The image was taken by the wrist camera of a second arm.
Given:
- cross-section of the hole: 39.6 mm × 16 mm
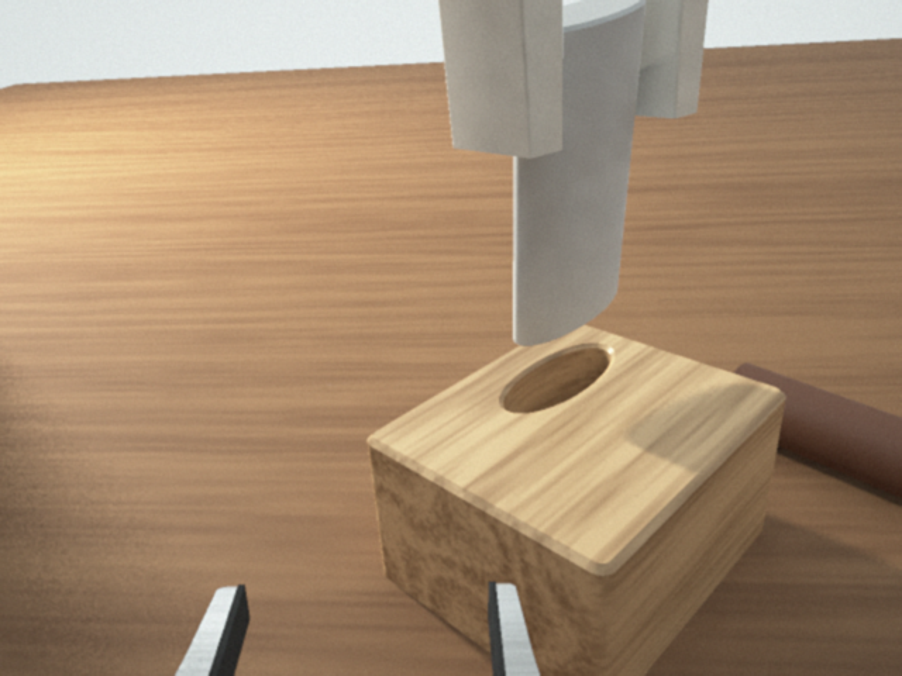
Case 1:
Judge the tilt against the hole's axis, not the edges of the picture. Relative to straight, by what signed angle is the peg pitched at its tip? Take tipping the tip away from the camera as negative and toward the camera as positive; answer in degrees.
-8°
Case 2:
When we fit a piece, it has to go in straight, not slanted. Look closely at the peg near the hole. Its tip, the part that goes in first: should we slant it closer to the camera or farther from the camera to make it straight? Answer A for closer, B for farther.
A
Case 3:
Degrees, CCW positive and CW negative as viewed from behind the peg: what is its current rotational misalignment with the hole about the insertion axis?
-3°
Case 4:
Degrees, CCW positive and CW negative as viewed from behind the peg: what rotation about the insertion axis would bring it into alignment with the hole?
3°
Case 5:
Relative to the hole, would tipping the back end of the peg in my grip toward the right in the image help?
No
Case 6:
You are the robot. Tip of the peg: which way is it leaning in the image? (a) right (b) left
b
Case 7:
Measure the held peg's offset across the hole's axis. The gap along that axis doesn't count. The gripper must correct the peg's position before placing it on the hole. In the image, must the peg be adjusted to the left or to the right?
To the left
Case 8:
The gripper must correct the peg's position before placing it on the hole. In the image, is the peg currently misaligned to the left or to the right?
To the right
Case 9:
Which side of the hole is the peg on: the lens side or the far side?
the far side
